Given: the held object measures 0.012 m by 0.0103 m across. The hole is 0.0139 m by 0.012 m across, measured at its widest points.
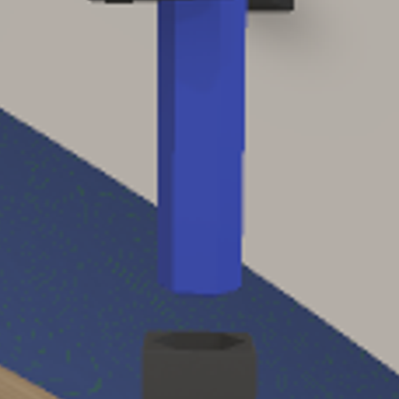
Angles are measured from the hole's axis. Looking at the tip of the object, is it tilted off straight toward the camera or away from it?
Away
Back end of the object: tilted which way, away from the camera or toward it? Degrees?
Toward the camera, 3.9°
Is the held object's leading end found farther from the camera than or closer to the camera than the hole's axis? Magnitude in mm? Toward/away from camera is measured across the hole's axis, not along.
Unclear from this view: probably between 6.0 mm closer and 5.0 mm farther. A closer look or another angle would help.
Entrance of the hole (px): (198, 340)
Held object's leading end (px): (199, 289)
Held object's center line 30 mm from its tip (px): (201, 79)
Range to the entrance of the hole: 13.0 cm
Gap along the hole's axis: 8.0 mm
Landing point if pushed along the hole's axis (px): (198, 343)
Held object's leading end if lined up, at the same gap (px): (199, 287)
